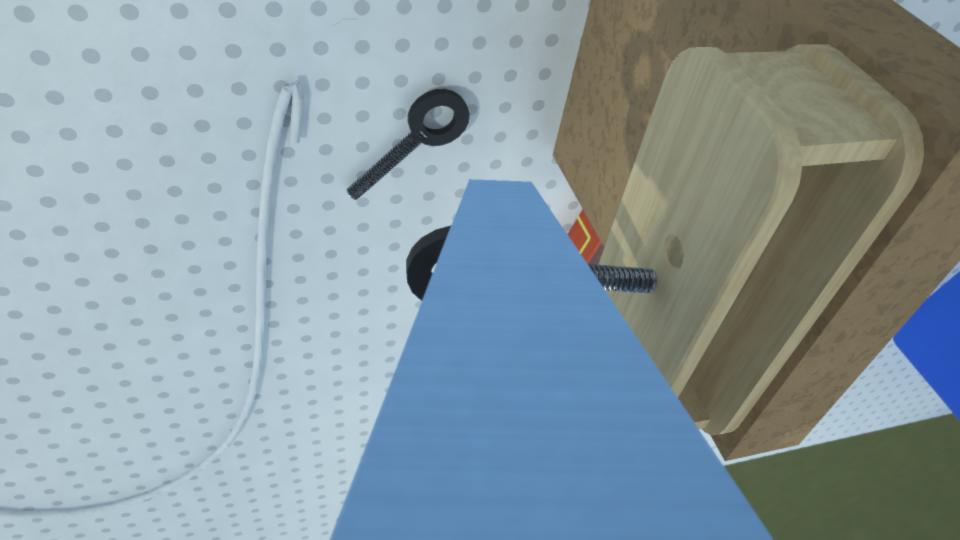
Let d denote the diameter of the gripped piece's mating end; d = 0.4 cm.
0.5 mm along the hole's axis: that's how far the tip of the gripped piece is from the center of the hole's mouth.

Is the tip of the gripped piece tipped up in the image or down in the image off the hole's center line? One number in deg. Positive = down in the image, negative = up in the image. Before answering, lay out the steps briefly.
Tip at [650, 281]
30 mm back along its center line: [460, 267]
If it were straight, that would be at [461, 306]
The difference has a component of 38.2 px up in the image
At about 7.11 px/mm, that's 38.2 / 7.11 = 5.4 mm
Its rear end leans asin(5.4 / 30) = 10° that way, so its tip points down in the image
=> 10
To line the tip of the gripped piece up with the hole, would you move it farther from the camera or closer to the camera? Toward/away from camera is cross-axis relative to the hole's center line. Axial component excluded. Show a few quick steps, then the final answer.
Tip at [650, 281], hole at [673, 252]
Gap along the axis ≈ 0.5 mm
Pushed straight in, it lands at [653, 280]
Its miss has a component of 22.9 px farther from the camera
Scale that way ≈ 3.58 px/mm
Offset = 22.9 / 3.58 = 6.4 mm
=> closer
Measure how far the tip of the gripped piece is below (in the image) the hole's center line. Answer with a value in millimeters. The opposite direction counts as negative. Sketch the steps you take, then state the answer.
Tip at [650, 281], hole at [673, 252]
Gap along the axis ≈ 0.5 mm
Pushed straight in, it lands at [653, 280]
Its miss has a component of 25.5 px down in the image
Scale that way ≈ 6.74 px/mm
Offset = 25.5 / 6.74 = 3.8 mm
=> 3.8
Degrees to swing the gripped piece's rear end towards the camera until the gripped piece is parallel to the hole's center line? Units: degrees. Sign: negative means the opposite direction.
0
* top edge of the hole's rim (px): [670, 237]
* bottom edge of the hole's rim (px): [675, 268]
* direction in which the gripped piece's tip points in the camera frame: [0.96, 0.07, 0.27]
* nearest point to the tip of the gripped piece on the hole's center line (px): [670, 252]
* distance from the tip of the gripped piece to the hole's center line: 7.4 mm
